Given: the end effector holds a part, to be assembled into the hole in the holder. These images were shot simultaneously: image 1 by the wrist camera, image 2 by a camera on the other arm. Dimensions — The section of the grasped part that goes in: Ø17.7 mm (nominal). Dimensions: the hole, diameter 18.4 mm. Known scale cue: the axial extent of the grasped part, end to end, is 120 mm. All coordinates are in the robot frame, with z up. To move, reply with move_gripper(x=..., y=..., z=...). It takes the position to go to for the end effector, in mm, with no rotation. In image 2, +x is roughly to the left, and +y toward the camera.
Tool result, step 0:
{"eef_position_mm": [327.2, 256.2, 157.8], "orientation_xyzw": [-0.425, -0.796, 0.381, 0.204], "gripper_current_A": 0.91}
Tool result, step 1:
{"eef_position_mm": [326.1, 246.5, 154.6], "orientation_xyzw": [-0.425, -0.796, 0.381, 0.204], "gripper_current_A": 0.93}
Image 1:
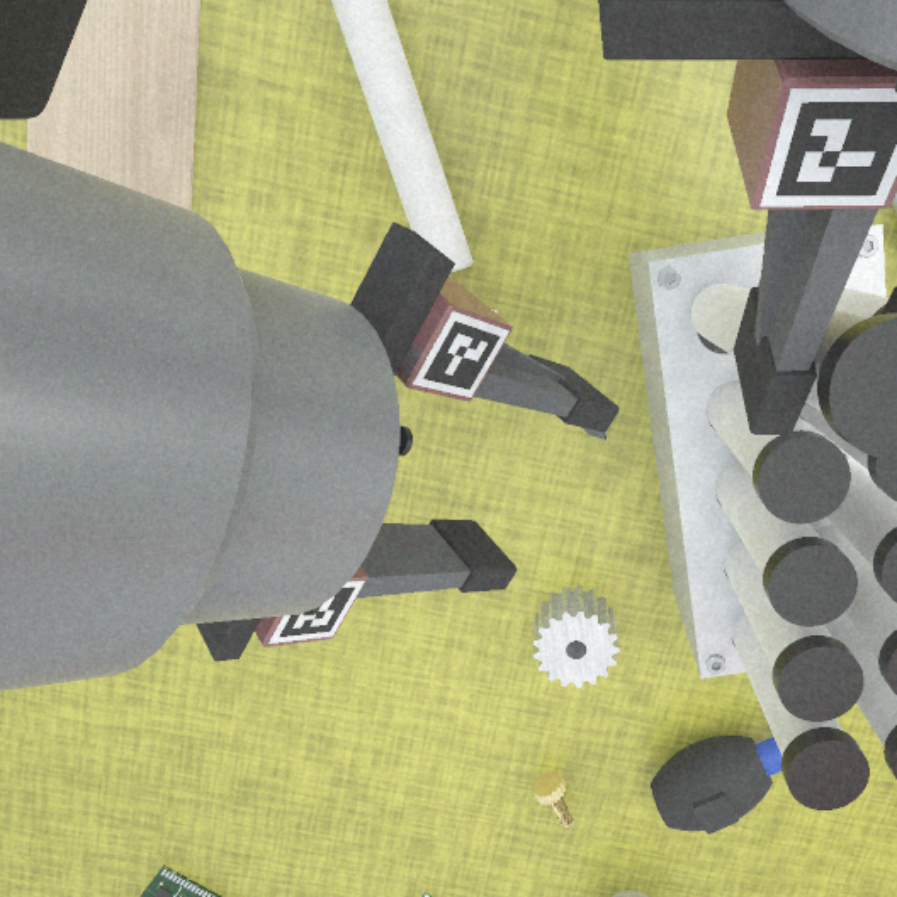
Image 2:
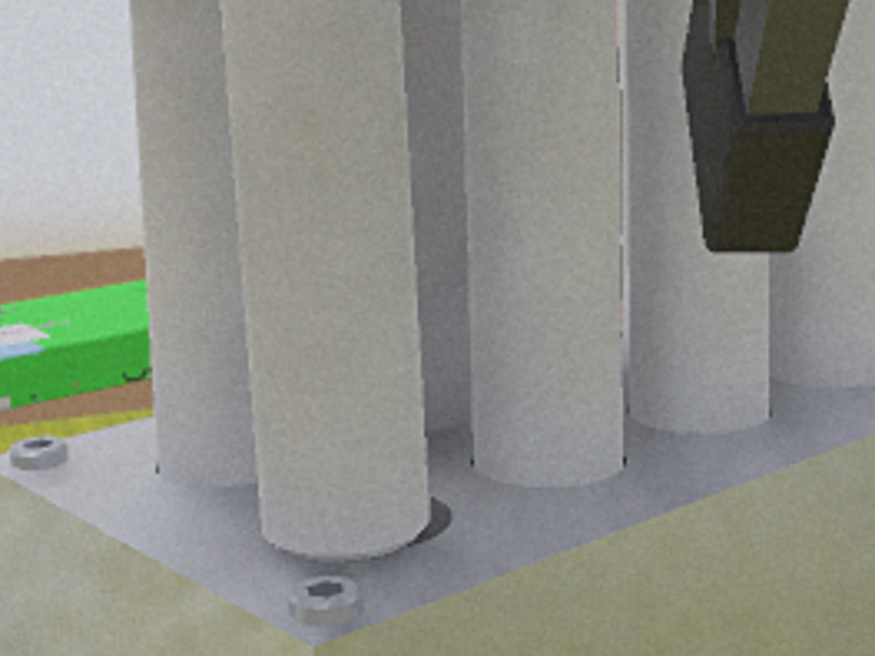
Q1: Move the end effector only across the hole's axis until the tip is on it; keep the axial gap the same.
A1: move_gripper(x=324.2, y=242.5, z=154.6)
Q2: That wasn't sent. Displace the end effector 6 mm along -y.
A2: move_gripper(x=326.1, y=240.5, z=154.6)
